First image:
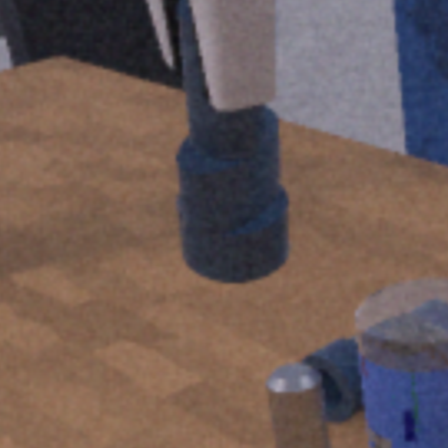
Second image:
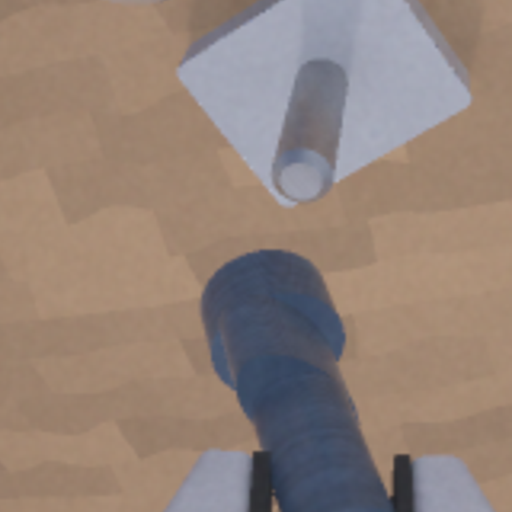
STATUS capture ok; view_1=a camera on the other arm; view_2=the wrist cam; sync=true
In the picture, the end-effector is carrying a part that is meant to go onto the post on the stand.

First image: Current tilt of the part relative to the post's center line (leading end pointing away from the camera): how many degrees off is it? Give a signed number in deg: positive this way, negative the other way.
+18

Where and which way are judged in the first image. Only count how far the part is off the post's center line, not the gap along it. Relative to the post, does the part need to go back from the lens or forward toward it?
Forward toward the lens, 1 mm.

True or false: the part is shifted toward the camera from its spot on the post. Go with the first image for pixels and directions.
False
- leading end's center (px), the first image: [235, 250]
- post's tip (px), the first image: [292, 371]
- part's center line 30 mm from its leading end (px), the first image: [227, 125]
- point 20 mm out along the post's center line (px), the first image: [280, 286]
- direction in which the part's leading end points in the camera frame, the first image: [-0.06, 0.68, 0.73]
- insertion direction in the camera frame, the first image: [0.07, 0.86, 0.51]
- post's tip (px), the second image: [301, 181]
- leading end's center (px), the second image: [263, 301]
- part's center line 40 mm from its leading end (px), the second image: [321, 469]
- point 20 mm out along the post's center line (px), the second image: [289, 240]
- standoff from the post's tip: 29 mm
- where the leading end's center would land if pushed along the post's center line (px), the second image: [282, 212]
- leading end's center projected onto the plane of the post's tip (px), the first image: [255, 373]
